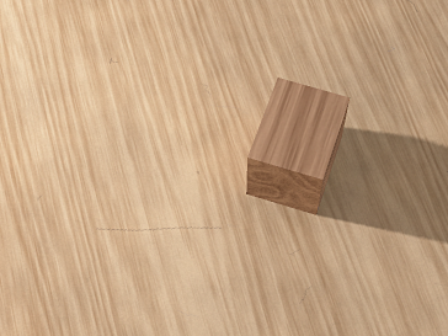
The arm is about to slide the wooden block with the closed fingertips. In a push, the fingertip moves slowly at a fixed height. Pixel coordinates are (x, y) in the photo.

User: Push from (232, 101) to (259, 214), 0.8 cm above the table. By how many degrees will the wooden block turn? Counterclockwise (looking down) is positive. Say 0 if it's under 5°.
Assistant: 26
